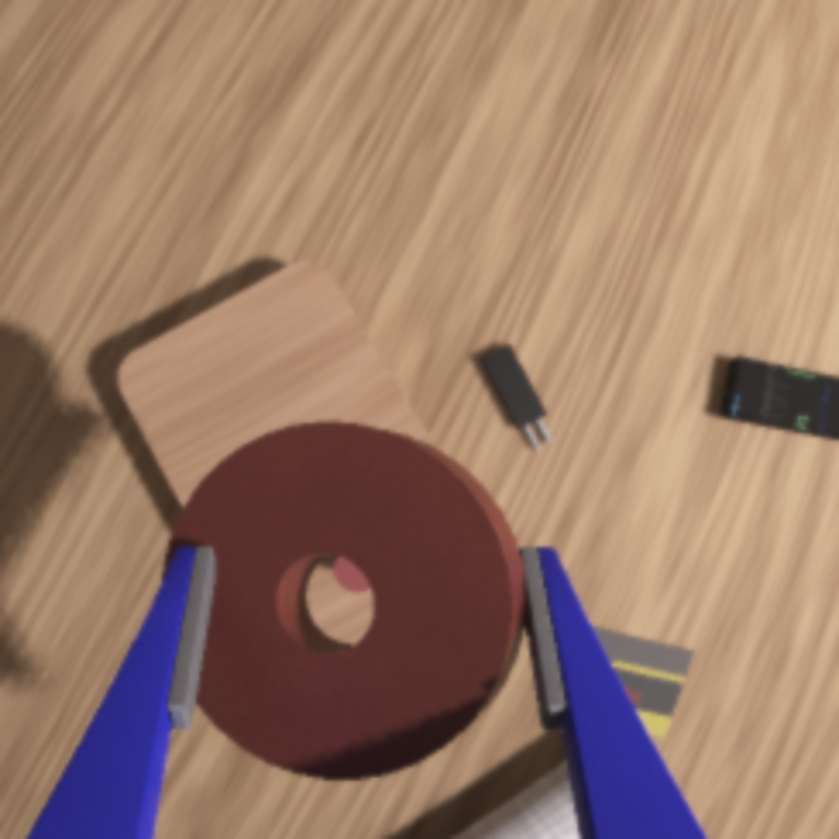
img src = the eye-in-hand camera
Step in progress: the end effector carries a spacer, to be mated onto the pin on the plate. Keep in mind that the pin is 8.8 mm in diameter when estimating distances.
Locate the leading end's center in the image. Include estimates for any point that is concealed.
(351, 597)

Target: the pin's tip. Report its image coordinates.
(357, 570)

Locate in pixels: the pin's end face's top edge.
(357, 548)

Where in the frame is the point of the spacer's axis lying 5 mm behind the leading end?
(338, 600)

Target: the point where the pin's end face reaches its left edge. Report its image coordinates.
(333, 570)

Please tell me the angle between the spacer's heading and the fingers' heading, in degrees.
48°

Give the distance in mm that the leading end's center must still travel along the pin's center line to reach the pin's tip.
Unclear when looking along the axis: about 43 to 63 mm. A look from the side would settle it.

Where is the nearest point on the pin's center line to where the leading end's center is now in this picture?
(353, 597)

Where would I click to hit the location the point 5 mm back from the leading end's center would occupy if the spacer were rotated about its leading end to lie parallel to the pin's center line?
(351, 601)

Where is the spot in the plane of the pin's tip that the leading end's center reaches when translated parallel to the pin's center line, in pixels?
(355, 570)

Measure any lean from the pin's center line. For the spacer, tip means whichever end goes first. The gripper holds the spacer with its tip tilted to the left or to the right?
The tip is tilted to the right.

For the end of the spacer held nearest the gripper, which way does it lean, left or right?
left

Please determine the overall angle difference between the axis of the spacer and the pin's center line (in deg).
20°
